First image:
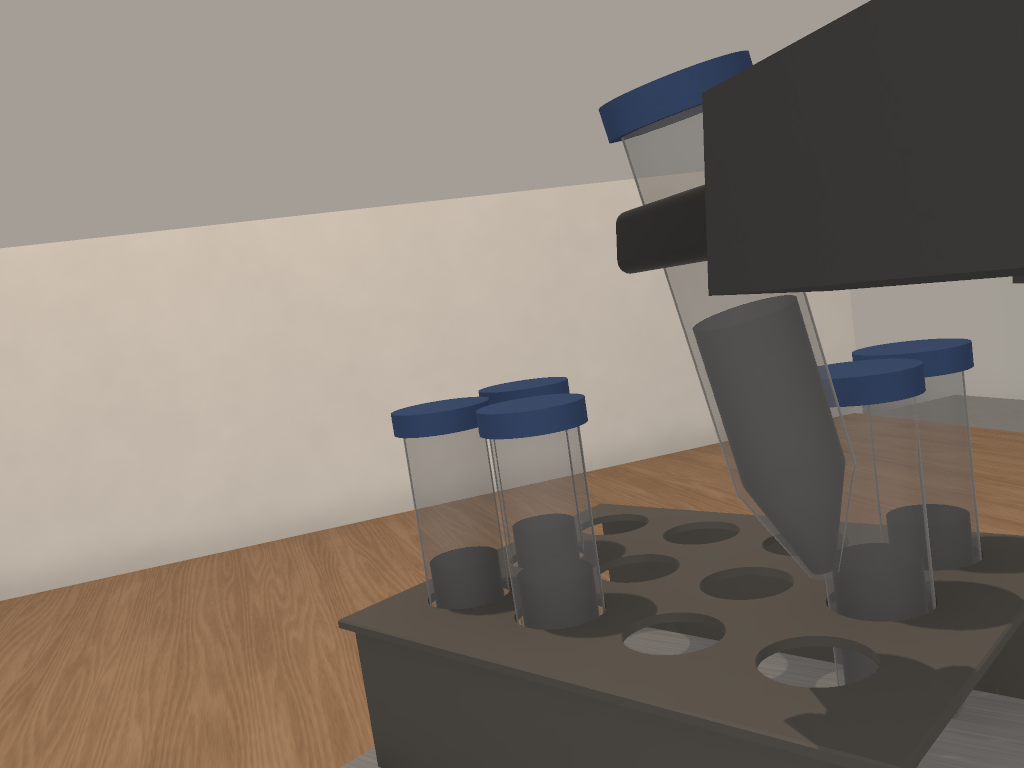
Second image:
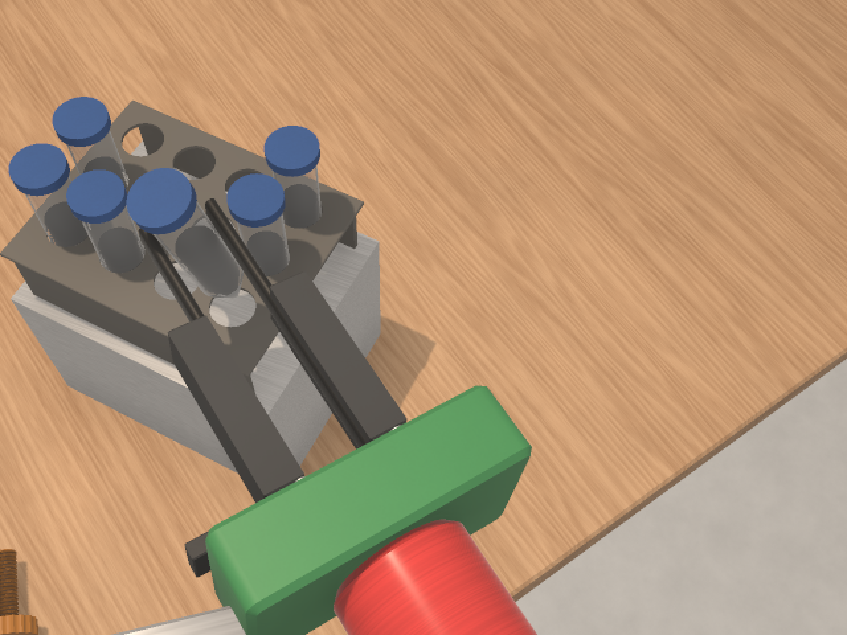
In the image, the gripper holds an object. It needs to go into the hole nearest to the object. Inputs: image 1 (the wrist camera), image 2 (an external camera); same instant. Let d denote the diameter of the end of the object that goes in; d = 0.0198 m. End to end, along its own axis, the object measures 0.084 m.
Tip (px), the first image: (824, 572)
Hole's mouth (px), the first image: (815, 660)
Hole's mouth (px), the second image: (232, 306)
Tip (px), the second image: (233, 292)
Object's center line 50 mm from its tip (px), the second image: (192, 240)
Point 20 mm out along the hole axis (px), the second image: (226, 283)
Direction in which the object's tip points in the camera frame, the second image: [0.14, 0.37, 0.92]
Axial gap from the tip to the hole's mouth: 16.6 mm
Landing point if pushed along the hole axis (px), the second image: (238, 311)
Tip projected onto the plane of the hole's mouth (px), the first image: (834, 666)
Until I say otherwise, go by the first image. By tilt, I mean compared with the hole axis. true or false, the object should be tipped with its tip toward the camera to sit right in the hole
true
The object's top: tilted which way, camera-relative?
Toward the camera.
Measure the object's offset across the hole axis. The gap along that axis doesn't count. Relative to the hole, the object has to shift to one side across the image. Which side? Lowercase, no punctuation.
left
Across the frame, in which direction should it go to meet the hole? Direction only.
left
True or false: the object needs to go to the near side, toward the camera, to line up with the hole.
False
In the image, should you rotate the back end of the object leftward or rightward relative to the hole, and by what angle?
Rightward, 9.6°
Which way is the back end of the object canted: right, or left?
It's canted left.
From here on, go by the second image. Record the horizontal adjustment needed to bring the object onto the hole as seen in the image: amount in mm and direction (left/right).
2.0 mm left
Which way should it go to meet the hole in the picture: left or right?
Left
